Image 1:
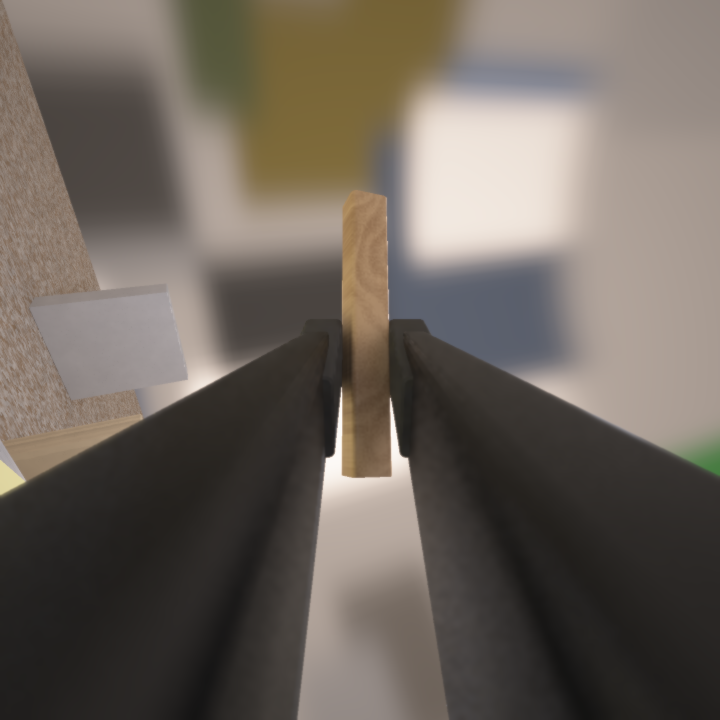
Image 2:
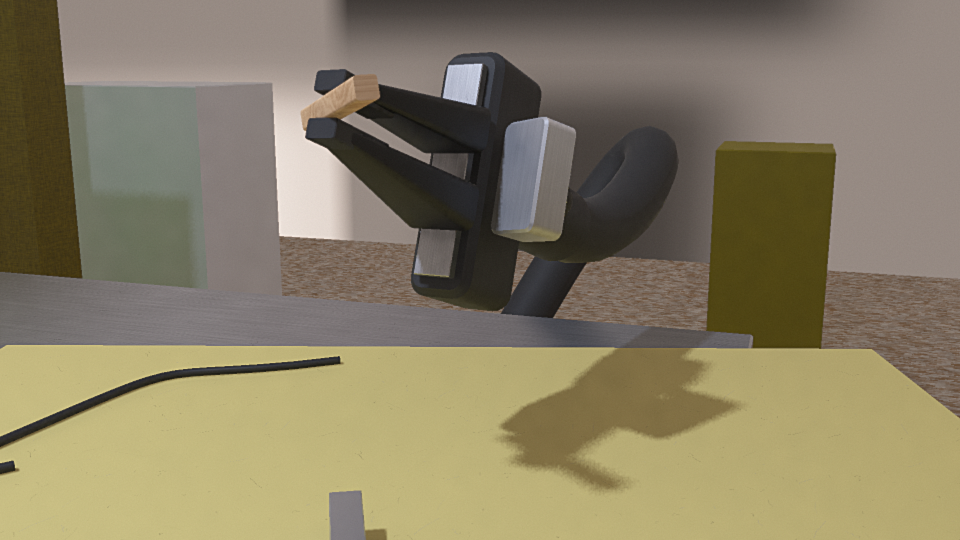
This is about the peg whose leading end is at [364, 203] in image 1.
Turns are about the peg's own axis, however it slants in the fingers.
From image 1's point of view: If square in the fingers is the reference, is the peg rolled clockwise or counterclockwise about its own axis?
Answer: Clockwise
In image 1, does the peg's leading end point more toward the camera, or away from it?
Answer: Away
